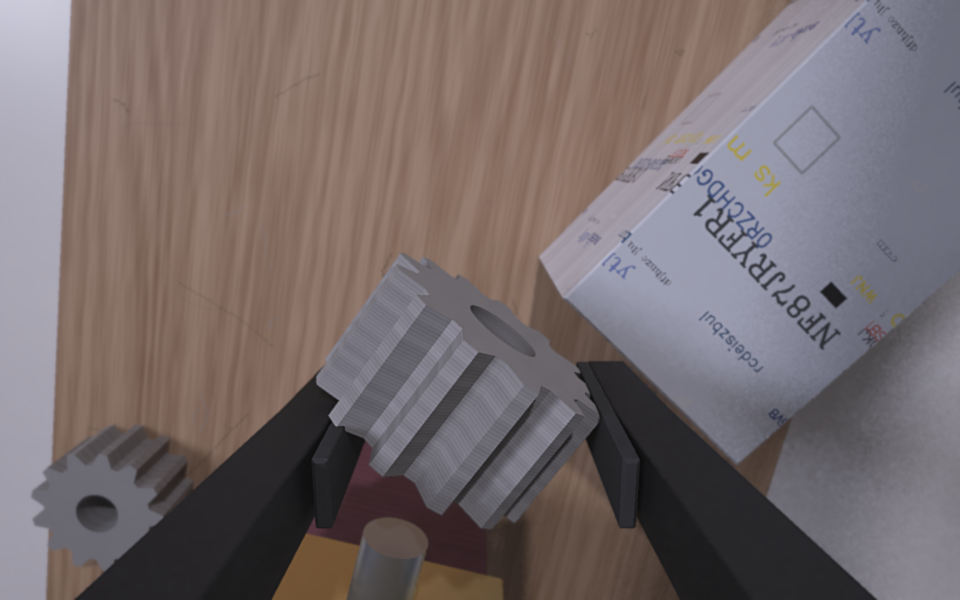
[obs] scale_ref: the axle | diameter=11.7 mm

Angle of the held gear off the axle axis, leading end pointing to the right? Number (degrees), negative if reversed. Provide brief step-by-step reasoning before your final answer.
Leading end at (424, 432)
20 mm back along its center line: (494, 341)
If it were straight, that would be at (453, 322)
The difference has a component of 44.5 px to the right
At about 6.12 px/mm, that's 44.5 / 6.12 = 7.3 mm
Its rear end leans asin(7.3 / 20) = 21° that way, so its leading end points to the left
Answer: -21
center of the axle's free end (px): (396, 537)
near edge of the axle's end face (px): (390, 557)
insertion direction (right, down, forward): [-0.26, 0.94, 0.22]
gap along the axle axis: 20.6 mm
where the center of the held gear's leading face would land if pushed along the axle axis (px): (396, 537)
